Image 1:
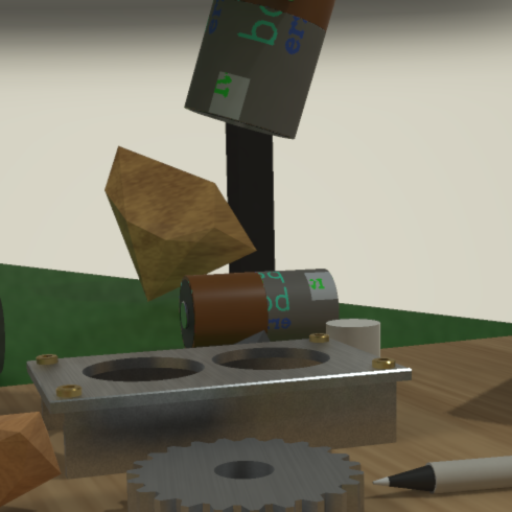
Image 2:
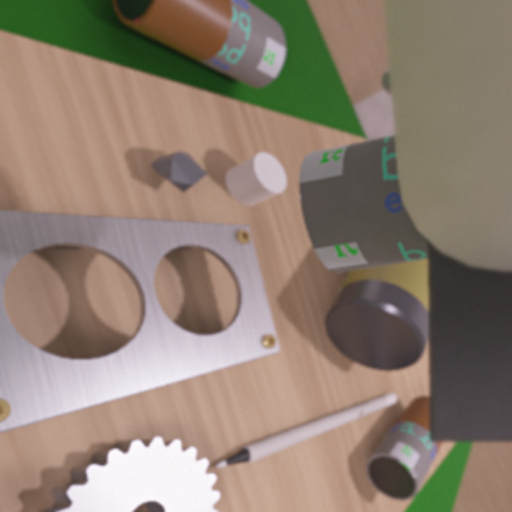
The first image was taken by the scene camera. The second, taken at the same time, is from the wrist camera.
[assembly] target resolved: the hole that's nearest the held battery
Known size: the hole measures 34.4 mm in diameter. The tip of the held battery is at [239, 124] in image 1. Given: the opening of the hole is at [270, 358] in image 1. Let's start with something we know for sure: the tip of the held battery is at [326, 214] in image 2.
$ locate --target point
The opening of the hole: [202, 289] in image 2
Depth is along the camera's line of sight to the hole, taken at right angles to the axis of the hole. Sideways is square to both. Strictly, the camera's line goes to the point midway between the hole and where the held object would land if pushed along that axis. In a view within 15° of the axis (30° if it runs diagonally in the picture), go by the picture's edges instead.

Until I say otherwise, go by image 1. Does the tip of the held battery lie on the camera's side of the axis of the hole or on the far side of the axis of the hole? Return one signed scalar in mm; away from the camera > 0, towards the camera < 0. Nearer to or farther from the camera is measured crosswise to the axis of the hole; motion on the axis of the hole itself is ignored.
5
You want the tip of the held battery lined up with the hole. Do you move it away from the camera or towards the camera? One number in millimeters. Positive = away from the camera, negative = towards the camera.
-5
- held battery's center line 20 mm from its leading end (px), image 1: [258, 55]
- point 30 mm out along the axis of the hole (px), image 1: [268, 254]
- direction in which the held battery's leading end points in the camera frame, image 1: [-0.27, 0.95, 0.16]
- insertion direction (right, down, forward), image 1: [0.03, 0.99, 0.14]
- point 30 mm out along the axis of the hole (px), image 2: [258, 270]
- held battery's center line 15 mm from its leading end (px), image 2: [377, 205]
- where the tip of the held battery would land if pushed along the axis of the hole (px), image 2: [182, 271]
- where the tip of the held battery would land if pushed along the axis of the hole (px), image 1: [244, 355]
